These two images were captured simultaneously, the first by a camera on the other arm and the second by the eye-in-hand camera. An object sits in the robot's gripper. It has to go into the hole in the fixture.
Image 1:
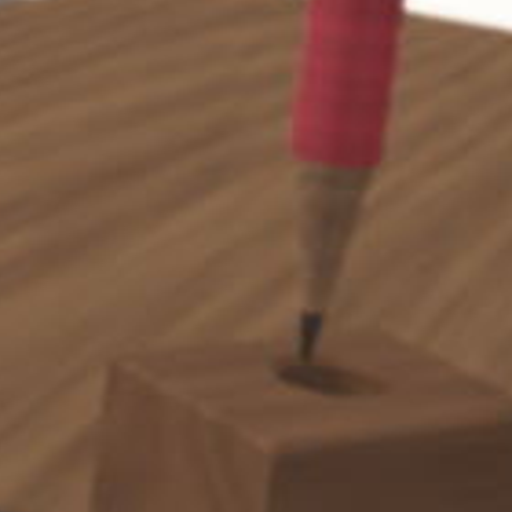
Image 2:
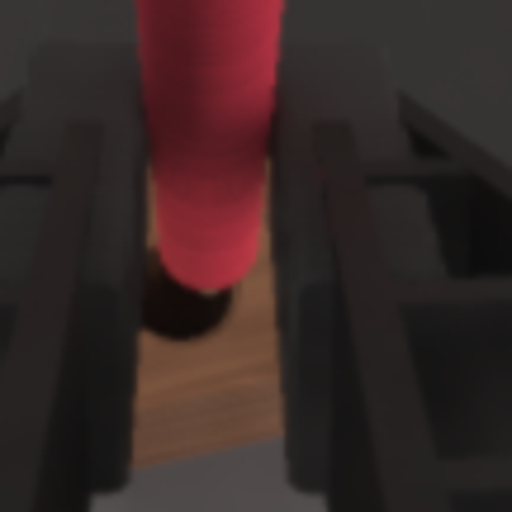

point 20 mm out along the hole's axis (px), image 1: (363, 177)
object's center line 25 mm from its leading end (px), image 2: (208, 231)
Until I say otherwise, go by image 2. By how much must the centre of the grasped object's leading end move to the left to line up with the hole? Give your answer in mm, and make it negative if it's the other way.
3
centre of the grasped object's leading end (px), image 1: (305, 360)
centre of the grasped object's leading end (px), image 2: (208, 291)
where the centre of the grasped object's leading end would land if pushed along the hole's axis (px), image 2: (208, 293)
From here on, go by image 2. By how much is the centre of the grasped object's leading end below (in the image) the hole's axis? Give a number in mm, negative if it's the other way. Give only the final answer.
1
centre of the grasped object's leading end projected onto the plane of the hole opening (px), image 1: (303, 373)
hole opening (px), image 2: (178, 288)
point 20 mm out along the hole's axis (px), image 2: (175, 242)
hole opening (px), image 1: (334, 374)
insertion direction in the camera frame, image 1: [-0.15, 0.98, 0.12]
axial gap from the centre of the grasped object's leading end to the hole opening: 1 mm
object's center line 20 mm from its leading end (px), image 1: (334, 162)
